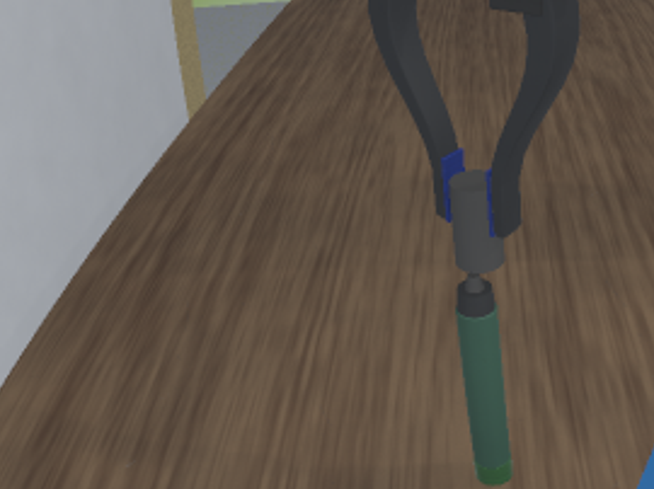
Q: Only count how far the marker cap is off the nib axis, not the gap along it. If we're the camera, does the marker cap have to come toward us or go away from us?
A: toward us
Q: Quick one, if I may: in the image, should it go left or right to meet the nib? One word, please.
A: left
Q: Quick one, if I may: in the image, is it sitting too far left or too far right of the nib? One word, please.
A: right
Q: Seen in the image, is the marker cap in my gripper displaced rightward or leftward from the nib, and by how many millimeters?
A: Rightward, 2.6 mm
